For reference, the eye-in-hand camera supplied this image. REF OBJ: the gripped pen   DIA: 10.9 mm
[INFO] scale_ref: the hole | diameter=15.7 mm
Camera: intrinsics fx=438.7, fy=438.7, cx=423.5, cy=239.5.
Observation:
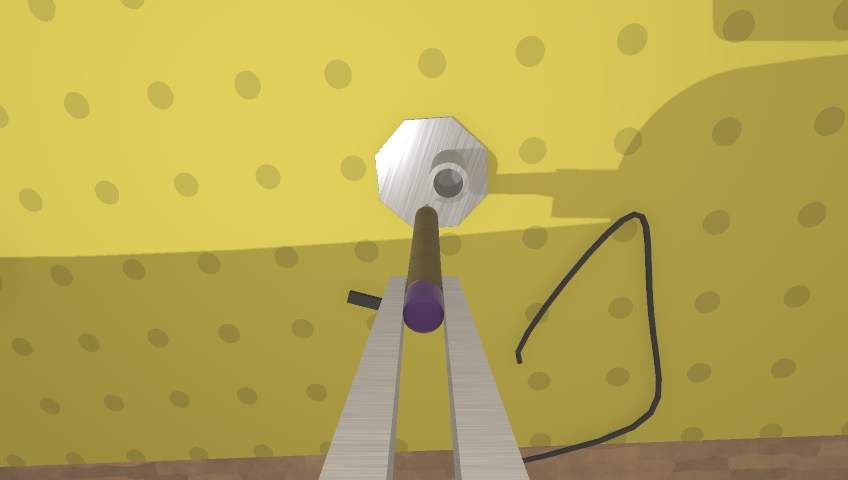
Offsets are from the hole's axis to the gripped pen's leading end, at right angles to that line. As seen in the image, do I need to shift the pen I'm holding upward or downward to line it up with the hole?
upward

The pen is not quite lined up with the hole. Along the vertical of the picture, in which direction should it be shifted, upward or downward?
Upward

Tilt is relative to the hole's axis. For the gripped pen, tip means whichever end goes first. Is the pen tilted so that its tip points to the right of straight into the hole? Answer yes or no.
no

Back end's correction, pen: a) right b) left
b

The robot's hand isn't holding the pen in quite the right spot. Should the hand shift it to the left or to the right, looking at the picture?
It should shift it to the right.
